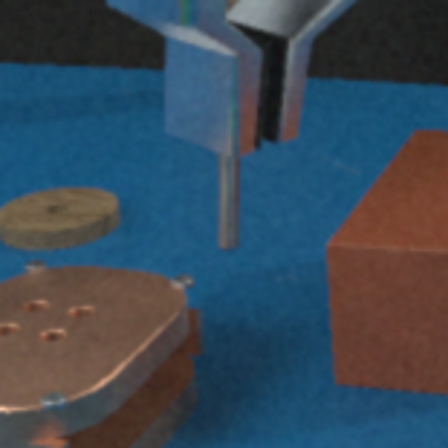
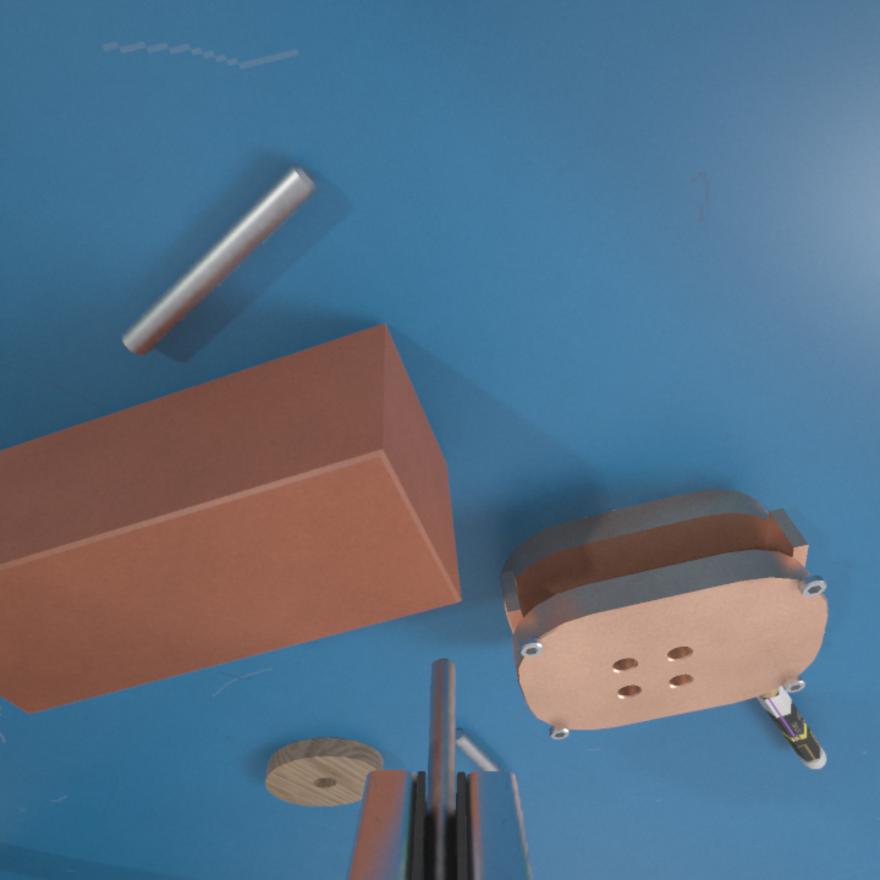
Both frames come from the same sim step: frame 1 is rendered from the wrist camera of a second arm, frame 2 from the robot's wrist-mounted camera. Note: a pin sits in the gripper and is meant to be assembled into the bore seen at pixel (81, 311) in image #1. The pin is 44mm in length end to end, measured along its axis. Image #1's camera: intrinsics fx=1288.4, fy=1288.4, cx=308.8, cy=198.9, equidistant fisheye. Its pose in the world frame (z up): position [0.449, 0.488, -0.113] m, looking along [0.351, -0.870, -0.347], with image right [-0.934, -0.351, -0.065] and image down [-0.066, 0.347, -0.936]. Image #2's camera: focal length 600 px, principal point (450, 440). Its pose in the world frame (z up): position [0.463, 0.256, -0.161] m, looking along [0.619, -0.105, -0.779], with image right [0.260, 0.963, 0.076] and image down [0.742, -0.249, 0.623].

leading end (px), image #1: (228, 247)
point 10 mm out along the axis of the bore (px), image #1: (75, 271)
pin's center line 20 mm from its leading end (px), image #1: (228, 168)
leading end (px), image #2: (443, 663)
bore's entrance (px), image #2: (624, 665)
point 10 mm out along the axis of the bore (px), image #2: (639, 708)
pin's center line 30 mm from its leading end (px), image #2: (440, 820)
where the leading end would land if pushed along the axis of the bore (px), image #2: (442, 654)
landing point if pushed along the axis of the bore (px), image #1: (229, 255)
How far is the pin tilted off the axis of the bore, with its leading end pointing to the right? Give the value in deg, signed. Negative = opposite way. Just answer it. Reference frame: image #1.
-5
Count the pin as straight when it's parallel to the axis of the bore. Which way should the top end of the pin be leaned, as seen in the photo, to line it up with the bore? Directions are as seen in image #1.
Left
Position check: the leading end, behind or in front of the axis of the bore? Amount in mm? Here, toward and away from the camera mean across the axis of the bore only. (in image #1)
behind, 22.7 mm
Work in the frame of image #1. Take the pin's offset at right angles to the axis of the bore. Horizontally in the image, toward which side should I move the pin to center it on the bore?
The left.
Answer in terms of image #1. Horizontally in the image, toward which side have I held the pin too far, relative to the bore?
The right.
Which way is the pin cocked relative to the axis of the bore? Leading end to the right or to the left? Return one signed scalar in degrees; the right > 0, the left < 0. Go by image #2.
4
